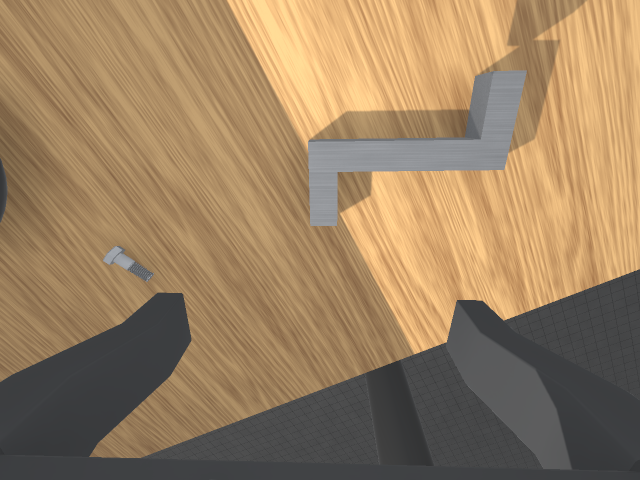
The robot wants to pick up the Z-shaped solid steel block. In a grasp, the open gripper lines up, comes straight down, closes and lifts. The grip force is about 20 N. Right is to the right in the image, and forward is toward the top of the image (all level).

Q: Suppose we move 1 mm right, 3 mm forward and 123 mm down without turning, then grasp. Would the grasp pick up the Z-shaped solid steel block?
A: No.

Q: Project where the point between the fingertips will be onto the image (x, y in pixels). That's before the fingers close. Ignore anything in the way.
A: (323, 213)

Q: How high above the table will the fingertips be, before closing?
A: 22 mm

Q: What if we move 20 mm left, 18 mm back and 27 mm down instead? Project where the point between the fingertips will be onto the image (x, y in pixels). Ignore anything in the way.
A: (277, 315)

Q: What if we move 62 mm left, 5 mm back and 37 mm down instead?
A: (195, 281)
